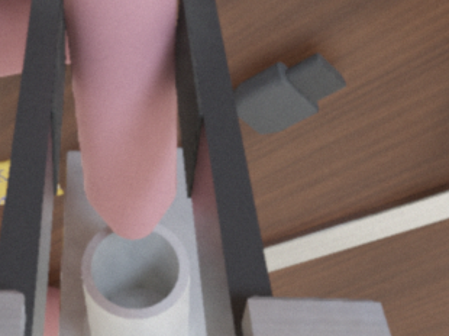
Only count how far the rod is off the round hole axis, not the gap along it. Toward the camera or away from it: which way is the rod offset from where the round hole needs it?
Away
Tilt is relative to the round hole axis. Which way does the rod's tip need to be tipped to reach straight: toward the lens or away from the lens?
Away from the lens, by 5°.
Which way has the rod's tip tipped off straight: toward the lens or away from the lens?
Toward the lens, by 5°.
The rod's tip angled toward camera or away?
toward
